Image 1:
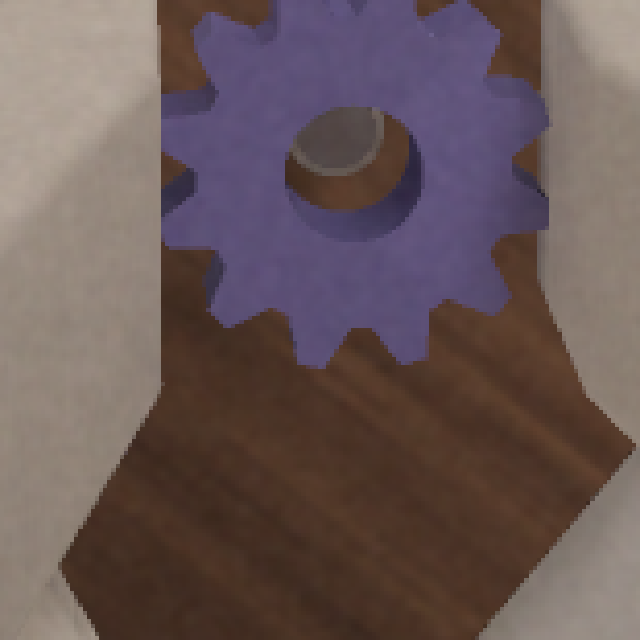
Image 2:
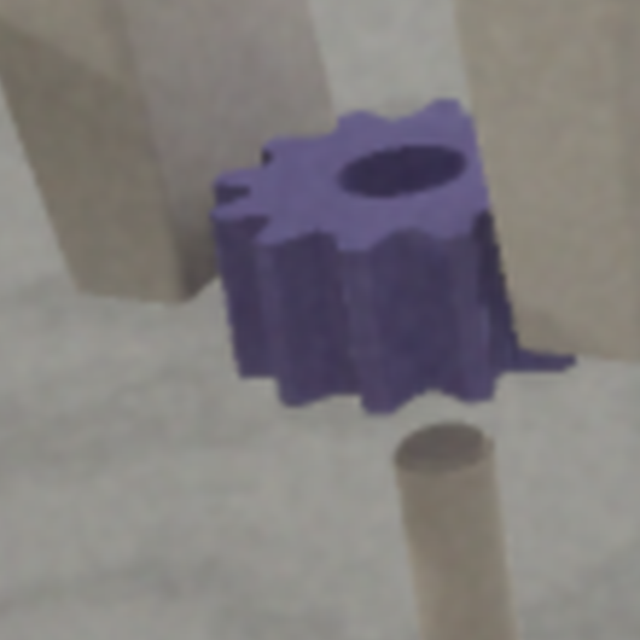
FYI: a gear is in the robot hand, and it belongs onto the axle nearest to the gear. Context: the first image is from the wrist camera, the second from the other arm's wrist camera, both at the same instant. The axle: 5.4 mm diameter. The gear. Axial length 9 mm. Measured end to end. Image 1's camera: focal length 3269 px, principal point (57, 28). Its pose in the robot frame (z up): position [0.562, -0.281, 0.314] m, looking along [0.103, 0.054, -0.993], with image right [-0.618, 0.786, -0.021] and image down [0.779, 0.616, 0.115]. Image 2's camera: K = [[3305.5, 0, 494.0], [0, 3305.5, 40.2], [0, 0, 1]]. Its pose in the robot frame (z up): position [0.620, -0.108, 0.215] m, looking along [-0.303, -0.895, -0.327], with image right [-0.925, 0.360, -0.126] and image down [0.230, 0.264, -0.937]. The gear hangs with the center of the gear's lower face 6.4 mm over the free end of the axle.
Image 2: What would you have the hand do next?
It's lined up and straight, so guide it straight on.
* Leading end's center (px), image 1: (342, 147)
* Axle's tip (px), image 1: (335, 129)
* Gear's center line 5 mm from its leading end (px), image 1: (348, 162)
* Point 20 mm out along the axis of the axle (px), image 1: (361, 190)
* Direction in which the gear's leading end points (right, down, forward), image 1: [0.02, -0.11, 0.99]
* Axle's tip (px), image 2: (442, 441)
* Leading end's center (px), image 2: (425, 329)
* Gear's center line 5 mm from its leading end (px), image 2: (411, 239)
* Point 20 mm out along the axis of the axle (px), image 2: (389, 81)
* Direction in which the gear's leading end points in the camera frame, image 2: [0.13, 0.94, 0.33]
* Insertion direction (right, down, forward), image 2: [0.13, 0.94, 0.33]
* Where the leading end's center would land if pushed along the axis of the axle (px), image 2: (441, 441)
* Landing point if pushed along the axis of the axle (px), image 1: (334, 129)
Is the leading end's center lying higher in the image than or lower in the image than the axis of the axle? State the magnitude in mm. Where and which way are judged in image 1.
0.0 mm
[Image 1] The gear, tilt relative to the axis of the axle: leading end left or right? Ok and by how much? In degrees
0 degrees
